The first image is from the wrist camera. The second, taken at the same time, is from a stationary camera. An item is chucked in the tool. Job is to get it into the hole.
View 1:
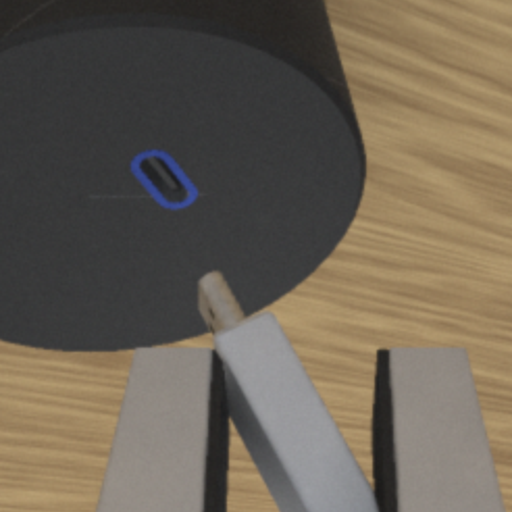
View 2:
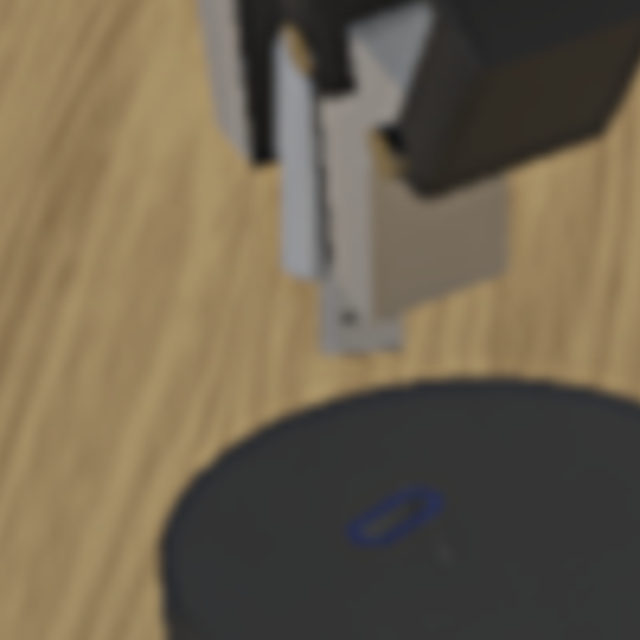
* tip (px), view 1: (208, 289)
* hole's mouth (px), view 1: (164, 180)
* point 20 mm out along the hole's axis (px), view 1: (189, 330)
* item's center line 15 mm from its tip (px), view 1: (276, 414)
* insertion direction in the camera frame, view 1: [-0.18, -0.83, 0.52]
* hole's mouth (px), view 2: (395, 517)
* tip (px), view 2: (362, 352)
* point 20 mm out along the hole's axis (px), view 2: (387, 323)
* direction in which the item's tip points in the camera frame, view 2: [0.01, 0.98, 0.19]
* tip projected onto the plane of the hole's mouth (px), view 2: (369, 508)
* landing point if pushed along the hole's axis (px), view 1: (186, 168)
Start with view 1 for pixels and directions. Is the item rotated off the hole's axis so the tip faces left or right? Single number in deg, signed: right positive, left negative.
-17
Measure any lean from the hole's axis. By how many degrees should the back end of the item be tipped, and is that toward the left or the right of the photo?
17°, toward the left.
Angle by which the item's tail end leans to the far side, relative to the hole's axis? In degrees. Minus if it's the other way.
12
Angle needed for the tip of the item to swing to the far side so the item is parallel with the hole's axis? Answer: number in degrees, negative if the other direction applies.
12
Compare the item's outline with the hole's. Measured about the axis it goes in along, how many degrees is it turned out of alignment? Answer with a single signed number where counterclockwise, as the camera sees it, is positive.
-23 degrees
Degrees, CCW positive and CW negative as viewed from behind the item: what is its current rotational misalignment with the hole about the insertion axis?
-23°
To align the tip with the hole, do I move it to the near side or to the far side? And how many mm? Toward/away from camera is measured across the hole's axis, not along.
far side, 1.2 mm
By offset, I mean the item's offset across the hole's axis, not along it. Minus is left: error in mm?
2.5 mm
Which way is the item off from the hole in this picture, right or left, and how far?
Right, 2.5 mm
